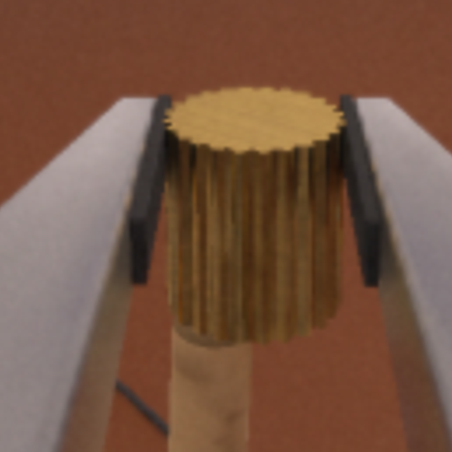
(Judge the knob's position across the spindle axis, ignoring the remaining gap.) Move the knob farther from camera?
No
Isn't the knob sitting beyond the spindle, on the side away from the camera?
Yes
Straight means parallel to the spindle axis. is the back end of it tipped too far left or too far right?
left
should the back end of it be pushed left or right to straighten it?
right
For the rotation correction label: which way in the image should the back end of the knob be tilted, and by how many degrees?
Right, 3°
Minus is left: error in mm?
4.0 mm
